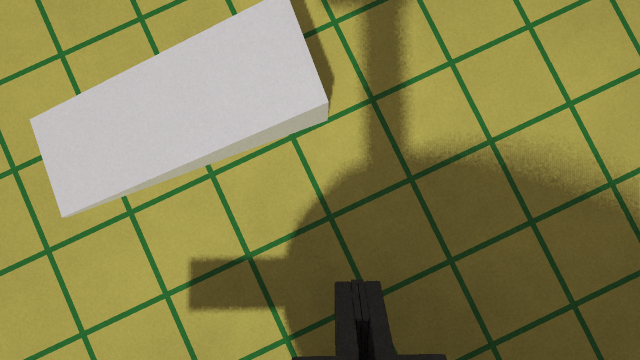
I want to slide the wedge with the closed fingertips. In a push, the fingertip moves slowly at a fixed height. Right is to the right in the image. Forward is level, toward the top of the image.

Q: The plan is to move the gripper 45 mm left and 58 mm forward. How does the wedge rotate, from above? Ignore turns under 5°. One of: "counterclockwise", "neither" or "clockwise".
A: neither

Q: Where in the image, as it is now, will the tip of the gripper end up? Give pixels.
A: [217, 126]
